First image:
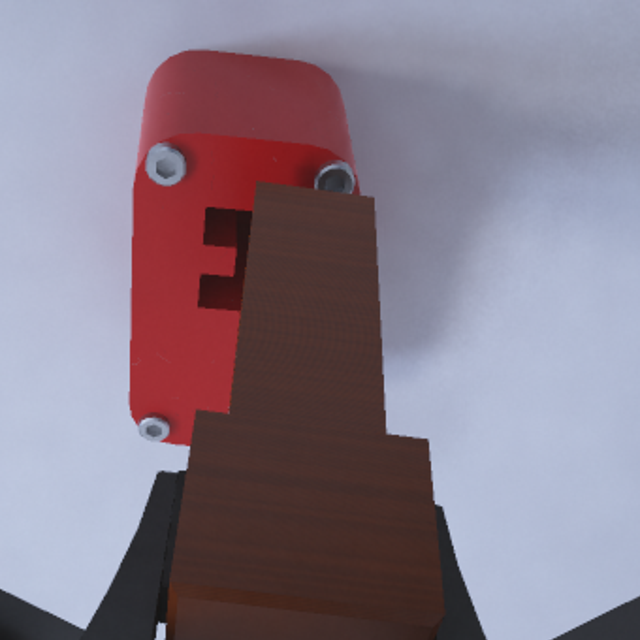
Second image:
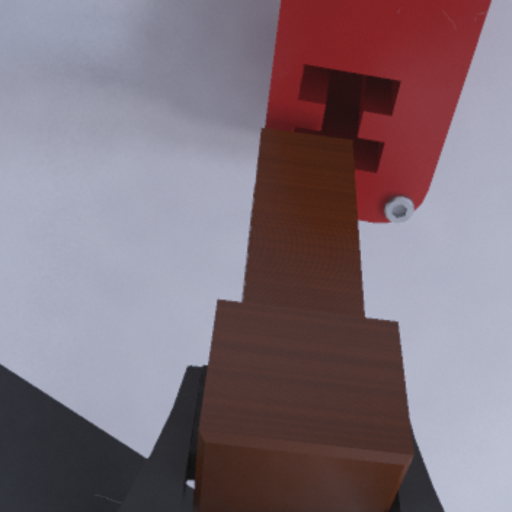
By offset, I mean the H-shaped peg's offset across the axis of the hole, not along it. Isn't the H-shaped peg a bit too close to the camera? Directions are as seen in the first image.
Yes
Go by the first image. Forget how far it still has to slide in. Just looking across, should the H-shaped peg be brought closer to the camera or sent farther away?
farther away
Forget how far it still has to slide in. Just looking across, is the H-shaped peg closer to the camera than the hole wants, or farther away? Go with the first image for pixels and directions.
closer
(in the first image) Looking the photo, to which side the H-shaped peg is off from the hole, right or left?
Right
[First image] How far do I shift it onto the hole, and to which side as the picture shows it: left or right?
8.9 mm to the left
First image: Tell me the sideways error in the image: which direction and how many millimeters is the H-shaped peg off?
Right, 8.9 mm
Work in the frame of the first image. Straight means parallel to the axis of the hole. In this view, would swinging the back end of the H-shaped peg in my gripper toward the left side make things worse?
Yes
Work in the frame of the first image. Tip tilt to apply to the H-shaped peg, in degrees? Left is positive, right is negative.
+4.4°
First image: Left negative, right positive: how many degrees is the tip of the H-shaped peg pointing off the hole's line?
4.4°
